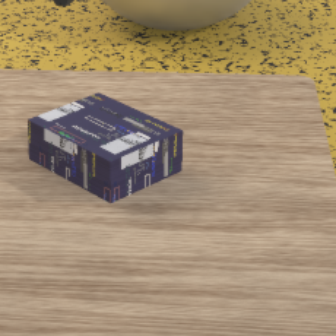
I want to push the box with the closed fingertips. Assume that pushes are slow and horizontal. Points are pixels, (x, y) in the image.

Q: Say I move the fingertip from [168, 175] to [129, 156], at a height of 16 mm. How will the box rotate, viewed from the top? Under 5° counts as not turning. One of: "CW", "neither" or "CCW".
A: neither
